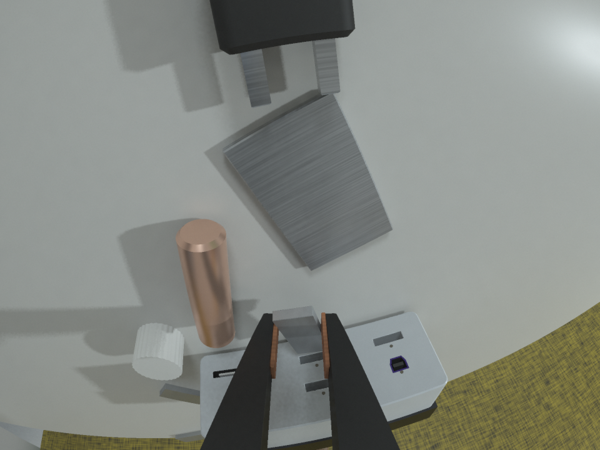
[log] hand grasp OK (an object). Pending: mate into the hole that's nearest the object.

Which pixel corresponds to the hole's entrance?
(315, 357)

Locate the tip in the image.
(313, 348)

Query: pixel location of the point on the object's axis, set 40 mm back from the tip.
(296, 321)

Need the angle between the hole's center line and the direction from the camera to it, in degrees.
28°

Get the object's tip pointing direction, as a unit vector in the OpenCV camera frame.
[0.22, 0.64, 0.73]

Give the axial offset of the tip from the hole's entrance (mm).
11 mm

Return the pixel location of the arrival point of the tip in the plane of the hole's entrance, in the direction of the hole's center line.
(314, 356)

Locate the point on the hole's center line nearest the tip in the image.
(313, 348)

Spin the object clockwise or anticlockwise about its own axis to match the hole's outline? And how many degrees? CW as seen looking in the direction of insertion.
anticlockwise, 9°

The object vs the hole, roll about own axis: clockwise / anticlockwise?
clockwise

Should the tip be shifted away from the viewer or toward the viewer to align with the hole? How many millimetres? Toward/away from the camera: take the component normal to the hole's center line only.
0 mm

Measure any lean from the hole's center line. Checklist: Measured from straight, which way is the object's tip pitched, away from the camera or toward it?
The tip is pitched 9° away from the camera.

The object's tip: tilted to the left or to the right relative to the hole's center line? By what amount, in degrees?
right, 7°
